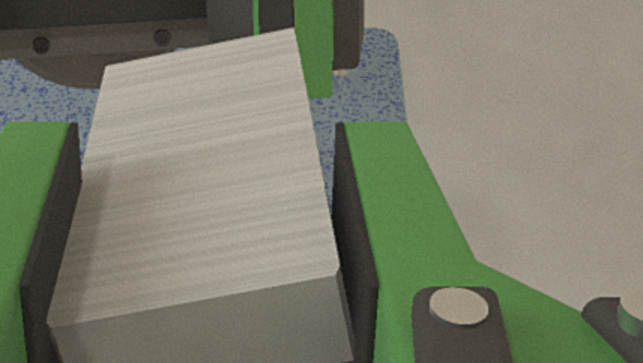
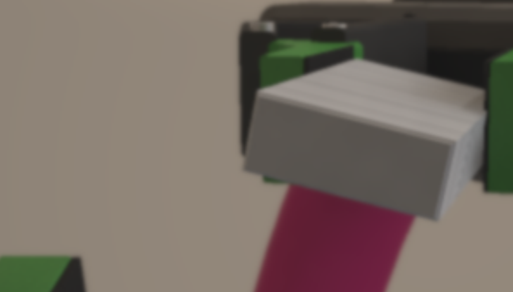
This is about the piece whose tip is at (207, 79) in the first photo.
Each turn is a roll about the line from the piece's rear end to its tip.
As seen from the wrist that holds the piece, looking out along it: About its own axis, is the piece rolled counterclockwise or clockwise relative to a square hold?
Counterclockwise
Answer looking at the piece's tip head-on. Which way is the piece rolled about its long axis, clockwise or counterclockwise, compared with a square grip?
Clockwise
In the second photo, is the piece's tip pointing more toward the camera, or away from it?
Toward
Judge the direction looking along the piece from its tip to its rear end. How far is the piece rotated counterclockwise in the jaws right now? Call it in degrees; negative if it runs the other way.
-12
